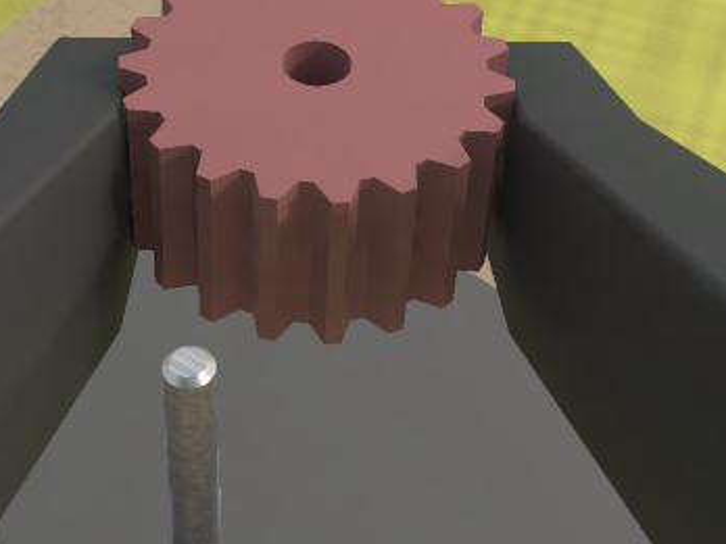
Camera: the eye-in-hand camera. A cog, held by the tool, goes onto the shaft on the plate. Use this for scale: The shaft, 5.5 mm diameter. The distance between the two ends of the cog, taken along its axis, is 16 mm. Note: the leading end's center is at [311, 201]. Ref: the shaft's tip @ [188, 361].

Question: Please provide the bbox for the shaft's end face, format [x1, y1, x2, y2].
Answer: [169, 346, 207, 376]
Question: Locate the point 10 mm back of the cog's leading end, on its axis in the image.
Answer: [314, 117]
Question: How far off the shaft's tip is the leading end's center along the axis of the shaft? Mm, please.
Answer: 26 mm
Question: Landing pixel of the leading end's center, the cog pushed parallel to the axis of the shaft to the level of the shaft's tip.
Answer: [305, 385]
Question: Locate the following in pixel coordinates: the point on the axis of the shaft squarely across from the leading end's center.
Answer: [180, 177]
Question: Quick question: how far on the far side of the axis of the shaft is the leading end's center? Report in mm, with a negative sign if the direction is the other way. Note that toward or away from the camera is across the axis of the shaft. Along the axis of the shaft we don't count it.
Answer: -3
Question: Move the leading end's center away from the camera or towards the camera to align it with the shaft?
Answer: away
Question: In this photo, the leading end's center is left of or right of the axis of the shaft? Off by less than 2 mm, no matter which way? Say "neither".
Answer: right
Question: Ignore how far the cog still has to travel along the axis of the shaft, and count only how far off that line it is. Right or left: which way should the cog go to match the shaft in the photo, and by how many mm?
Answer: Left, 12 mm
